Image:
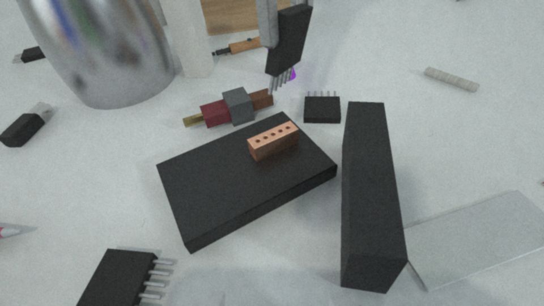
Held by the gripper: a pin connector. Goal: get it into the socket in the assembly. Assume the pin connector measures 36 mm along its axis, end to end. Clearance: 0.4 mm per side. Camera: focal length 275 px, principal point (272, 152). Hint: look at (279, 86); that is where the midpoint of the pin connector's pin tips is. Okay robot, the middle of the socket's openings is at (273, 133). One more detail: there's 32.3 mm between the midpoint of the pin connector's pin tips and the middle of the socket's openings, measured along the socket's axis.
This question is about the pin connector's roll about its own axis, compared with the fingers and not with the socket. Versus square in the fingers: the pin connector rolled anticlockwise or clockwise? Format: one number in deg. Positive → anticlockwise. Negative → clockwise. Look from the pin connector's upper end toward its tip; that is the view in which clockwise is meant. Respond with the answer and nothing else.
-1.1

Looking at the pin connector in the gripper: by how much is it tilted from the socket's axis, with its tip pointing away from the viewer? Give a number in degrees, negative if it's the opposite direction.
-5.1

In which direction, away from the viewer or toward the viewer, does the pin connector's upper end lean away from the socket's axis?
away

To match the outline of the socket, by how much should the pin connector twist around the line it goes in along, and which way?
Clockwise, 31.7°.

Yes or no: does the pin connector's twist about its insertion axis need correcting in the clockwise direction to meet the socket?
Yes

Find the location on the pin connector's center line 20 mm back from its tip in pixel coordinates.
(287, 46)

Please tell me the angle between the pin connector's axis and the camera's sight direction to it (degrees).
63.6°

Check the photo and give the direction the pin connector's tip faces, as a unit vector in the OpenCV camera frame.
[-0.17, 0.75, 0.64]

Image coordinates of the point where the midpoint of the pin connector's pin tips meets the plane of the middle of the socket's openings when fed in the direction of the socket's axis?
(283, 134)

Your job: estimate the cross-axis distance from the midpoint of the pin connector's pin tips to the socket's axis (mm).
6.0 mm
